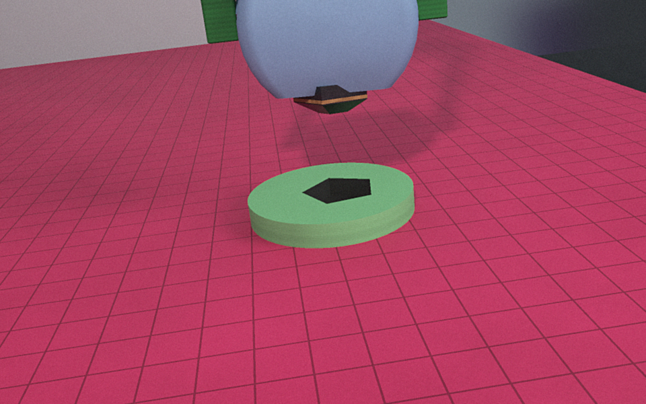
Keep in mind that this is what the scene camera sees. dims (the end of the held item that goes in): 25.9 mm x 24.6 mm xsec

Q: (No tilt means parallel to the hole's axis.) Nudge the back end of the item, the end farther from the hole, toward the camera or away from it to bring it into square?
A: Toward the camera

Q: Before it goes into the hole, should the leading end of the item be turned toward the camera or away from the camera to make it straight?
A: away

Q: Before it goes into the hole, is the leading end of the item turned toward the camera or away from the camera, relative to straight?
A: toward

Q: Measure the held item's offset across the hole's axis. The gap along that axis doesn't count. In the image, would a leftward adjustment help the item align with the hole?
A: Yes

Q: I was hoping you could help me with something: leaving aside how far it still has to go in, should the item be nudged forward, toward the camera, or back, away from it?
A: back

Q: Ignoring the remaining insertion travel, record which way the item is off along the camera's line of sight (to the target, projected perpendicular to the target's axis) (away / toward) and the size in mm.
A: Toward, 2.9 mm
